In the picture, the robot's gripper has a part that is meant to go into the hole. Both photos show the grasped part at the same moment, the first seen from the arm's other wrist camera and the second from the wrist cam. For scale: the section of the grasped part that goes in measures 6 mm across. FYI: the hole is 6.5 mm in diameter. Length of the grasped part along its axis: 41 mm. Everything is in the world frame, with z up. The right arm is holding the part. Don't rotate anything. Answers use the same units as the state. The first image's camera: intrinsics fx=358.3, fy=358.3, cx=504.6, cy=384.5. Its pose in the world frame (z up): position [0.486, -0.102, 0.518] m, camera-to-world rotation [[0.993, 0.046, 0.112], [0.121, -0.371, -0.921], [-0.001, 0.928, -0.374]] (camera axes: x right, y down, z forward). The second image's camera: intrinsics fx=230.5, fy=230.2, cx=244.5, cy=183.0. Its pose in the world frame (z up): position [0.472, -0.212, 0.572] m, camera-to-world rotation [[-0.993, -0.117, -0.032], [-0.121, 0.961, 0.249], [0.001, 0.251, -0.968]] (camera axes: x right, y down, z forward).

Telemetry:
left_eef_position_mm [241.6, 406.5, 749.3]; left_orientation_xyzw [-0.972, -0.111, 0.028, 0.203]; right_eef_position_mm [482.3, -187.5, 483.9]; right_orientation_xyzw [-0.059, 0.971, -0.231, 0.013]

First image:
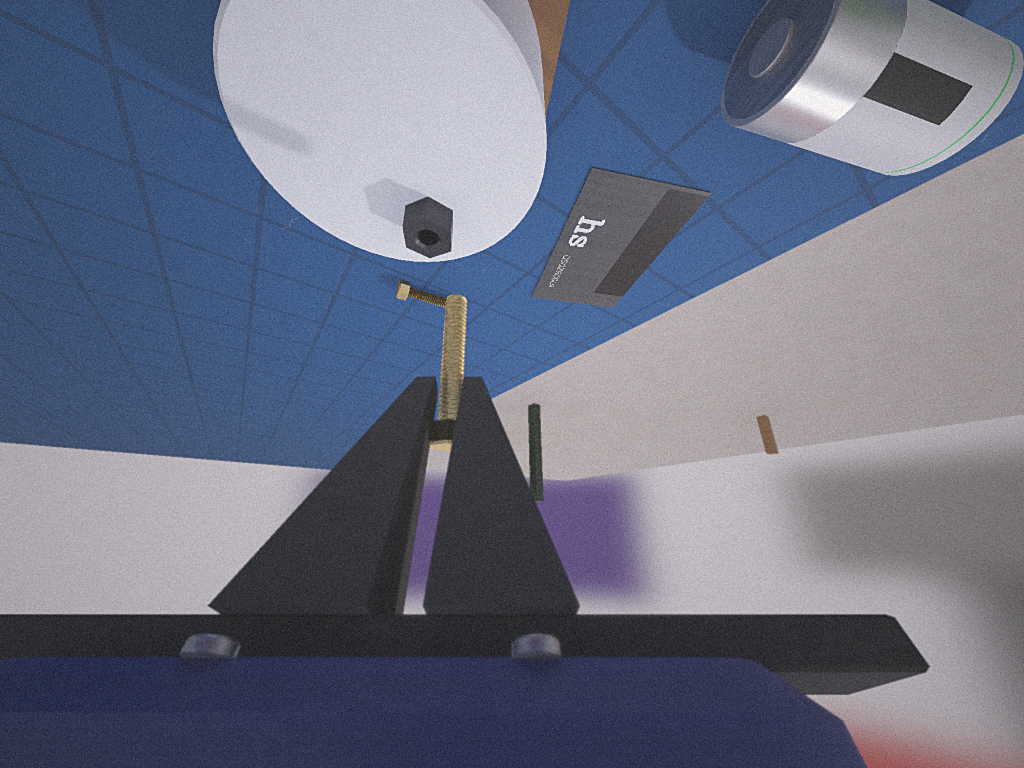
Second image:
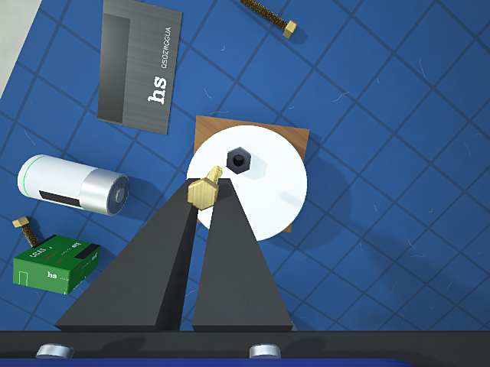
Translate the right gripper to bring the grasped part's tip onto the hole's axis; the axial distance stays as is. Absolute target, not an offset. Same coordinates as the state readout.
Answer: [472.4, -190.0, 483.9]
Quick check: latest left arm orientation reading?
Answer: [-0.972, -0.111, 0.028, 0.203]
